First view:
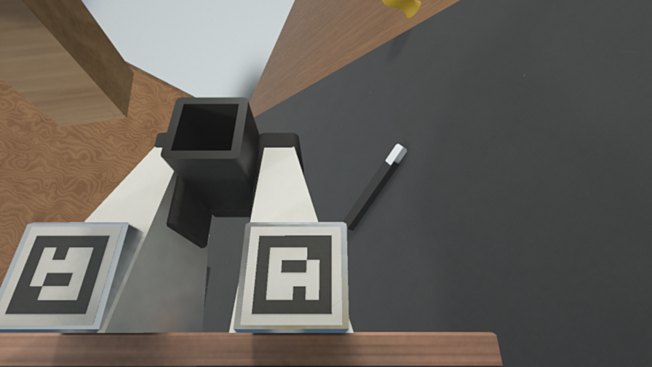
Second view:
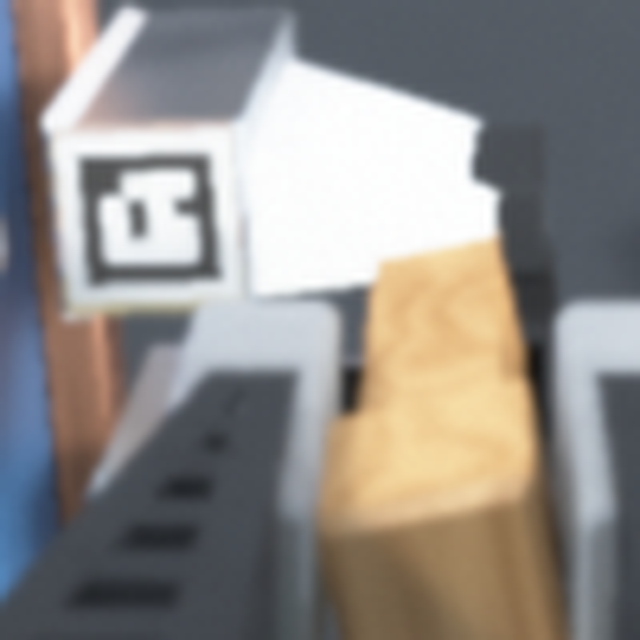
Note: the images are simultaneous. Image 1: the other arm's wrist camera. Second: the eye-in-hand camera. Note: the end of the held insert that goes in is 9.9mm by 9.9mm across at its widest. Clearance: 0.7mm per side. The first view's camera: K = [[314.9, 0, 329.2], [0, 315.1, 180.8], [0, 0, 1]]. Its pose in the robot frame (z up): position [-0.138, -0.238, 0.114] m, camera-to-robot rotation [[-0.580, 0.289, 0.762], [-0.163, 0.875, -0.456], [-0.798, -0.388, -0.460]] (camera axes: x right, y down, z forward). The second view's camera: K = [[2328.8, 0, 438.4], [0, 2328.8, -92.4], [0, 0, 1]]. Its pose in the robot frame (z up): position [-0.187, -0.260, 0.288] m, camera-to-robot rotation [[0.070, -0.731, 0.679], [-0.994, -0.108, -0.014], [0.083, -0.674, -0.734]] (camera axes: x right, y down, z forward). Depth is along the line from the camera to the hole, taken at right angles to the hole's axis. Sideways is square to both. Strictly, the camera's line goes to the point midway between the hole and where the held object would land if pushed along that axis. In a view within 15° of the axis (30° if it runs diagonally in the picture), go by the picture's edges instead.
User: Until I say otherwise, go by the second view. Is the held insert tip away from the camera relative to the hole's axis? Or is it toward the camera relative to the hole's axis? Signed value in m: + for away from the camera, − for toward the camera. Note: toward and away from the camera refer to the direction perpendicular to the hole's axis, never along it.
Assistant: -0.0136

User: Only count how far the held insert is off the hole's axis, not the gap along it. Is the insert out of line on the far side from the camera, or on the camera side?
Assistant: On the camera side, 13.6 mm.

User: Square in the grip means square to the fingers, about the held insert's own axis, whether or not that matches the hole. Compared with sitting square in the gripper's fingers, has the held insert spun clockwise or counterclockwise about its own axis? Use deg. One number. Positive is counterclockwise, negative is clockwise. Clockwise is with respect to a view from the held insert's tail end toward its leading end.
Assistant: 13.3

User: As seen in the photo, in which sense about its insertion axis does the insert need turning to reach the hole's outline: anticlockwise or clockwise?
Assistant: clockwise

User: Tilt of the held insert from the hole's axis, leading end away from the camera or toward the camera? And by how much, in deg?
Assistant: 0.0°
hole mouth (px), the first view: x=206, y=126
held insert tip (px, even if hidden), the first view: x=101, y=101
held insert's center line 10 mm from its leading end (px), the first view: x=54, y=50
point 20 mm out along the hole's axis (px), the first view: x=156, y=37
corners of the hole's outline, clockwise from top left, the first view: x=183, y=103, x=239, y=103, x=231, y=150, x=170, y=150
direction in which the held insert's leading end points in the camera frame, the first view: [0.00, 0.46, 0.89]
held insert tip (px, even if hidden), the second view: x=448, y=299
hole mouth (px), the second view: x=481, y=407
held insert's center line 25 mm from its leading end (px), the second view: x=447, y=424
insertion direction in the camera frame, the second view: [0.01, -0.20, 0.98]
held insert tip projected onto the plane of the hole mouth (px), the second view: x=448, y=259
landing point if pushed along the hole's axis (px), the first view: x=133, y=134

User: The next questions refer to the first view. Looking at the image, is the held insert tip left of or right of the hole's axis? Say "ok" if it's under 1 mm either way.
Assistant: left

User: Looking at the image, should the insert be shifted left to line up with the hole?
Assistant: No
